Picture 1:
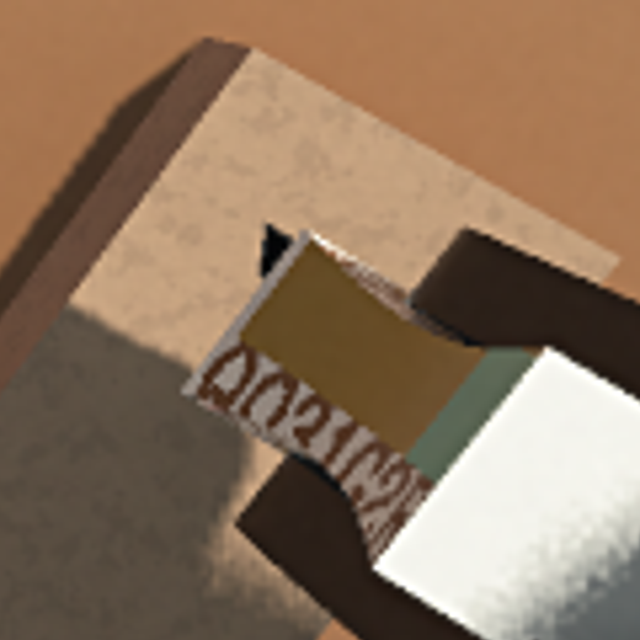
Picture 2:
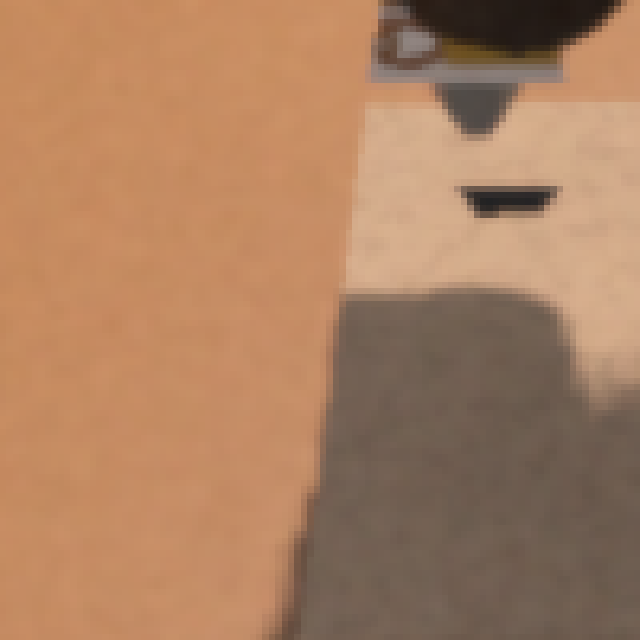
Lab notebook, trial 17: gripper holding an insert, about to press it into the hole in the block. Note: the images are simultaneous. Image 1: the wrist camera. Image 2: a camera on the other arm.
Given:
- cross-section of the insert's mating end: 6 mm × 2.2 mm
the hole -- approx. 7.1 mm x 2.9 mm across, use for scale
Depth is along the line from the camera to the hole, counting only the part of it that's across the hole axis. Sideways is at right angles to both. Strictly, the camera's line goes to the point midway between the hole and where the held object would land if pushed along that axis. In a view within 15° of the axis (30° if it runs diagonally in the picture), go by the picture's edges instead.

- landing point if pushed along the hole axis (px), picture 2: (482, 235)
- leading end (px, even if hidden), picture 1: (294, 338)

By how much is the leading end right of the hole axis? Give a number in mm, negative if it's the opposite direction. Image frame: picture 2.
-2

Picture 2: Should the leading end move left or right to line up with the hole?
right
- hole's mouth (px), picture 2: (508, 200)
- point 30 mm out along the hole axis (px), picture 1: (521, 396)
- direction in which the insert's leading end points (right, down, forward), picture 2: [0.00, 0.82, 0.57]
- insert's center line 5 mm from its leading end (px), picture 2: (473, 72)
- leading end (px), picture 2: (476, 132)
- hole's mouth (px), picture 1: (305, 275)

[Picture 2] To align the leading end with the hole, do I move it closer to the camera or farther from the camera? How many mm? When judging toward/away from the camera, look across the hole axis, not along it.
farther, 4 mm

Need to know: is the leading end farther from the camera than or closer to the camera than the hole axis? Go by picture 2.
closer
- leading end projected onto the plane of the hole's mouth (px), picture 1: (247, 307)

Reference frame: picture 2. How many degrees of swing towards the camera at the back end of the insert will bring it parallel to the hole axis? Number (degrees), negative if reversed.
0
